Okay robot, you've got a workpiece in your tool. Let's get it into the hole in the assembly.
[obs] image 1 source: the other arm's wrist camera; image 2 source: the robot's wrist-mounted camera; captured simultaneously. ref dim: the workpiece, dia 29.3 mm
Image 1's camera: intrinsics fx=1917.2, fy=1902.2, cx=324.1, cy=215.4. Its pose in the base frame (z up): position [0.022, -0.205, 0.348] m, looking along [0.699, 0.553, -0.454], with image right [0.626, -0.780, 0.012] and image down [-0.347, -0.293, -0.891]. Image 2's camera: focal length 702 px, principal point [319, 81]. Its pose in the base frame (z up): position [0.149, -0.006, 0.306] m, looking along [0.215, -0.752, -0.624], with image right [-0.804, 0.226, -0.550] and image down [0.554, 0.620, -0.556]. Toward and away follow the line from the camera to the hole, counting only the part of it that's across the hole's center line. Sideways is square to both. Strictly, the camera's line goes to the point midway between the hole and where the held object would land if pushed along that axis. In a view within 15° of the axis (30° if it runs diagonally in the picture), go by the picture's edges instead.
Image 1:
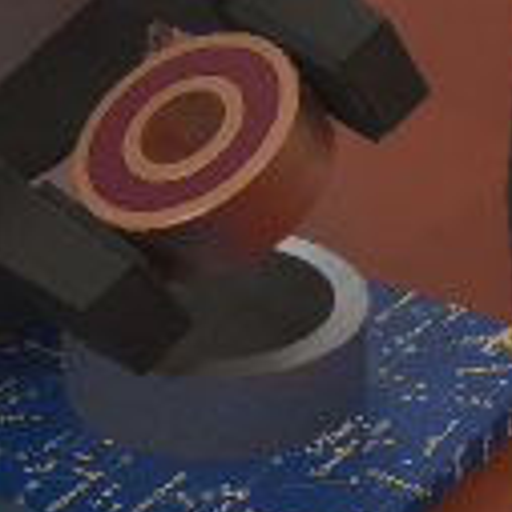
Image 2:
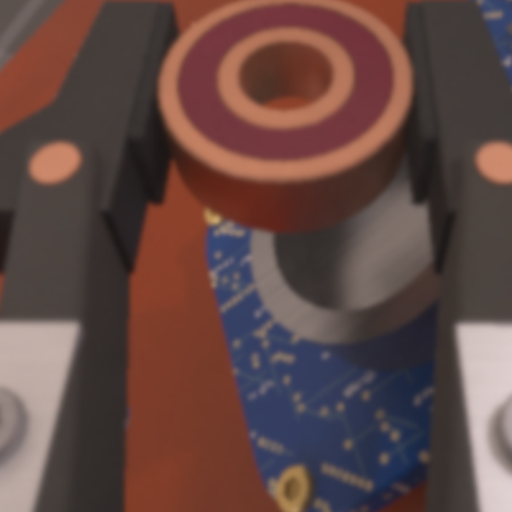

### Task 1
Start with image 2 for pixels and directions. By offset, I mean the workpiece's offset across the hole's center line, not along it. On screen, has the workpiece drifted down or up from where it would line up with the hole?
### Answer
Up
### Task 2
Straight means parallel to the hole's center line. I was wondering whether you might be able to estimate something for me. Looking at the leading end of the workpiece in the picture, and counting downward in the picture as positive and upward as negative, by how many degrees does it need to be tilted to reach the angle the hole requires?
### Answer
-26°
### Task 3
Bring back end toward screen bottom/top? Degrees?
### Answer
Toward screen bottom, 26°
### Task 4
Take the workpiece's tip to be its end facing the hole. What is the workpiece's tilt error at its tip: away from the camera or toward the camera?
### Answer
The tip is off by 21° away from the camera.
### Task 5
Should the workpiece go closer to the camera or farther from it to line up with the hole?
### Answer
Closer
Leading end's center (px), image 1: [223, 181]
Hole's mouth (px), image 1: [215, 297]
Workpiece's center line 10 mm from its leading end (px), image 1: [183, 128]
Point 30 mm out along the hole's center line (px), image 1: [211, 72]
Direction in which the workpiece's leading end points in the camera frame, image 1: [0.42, 0.60, 0.68]
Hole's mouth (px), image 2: [359, 205]
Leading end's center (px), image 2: [289, 130]
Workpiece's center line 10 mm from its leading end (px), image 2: [286, 75]
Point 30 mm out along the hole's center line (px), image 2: [221, 85]
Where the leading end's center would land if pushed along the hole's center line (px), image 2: [358, 191]
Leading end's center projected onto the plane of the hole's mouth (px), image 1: [224, 304]
